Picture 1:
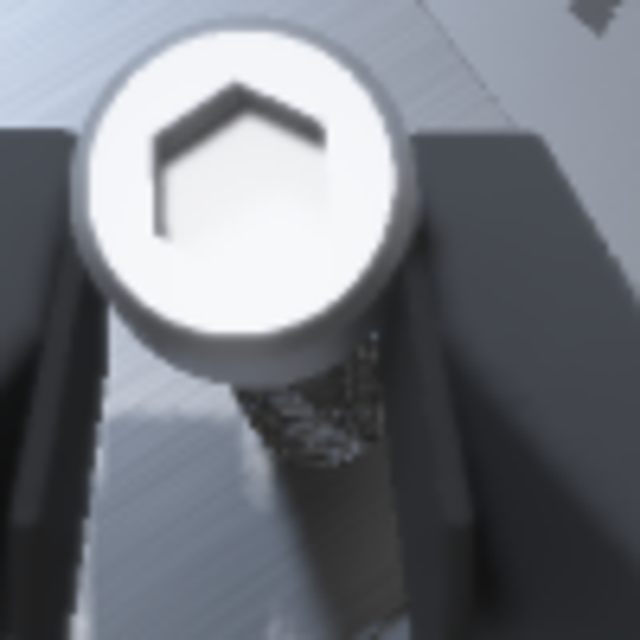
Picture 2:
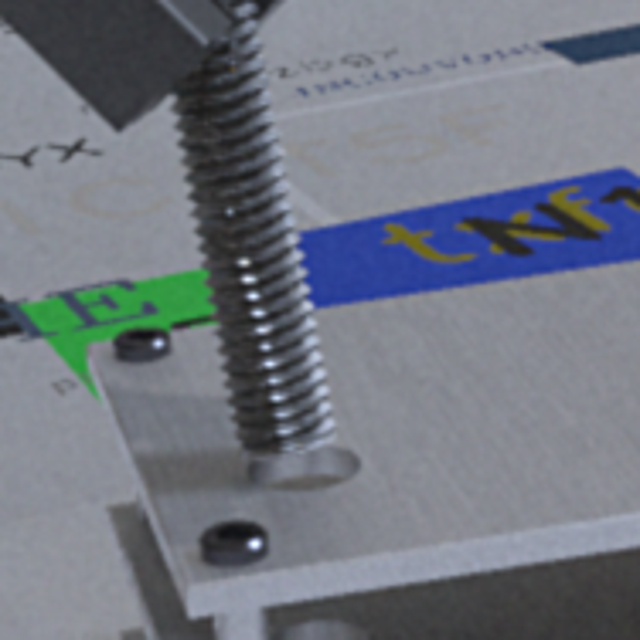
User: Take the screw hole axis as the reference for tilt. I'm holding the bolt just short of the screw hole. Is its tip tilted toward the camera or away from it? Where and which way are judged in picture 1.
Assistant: Away from the camera.
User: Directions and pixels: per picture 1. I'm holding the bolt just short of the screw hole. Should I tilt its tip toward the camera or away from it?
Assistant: Toward the camera.
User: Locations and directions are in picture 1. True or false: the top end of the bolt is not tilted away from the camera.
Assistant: True
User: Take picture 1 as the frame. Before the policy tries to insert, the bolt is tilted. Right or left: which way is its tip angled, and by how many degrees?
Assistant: Right, 4 degrees
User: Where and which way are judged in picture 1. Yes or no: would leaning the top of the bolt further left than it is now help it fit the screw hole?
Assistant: no
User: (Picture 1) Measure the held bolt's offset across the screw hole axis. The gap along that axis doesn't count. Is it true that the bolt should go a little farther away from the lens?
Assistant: Yes
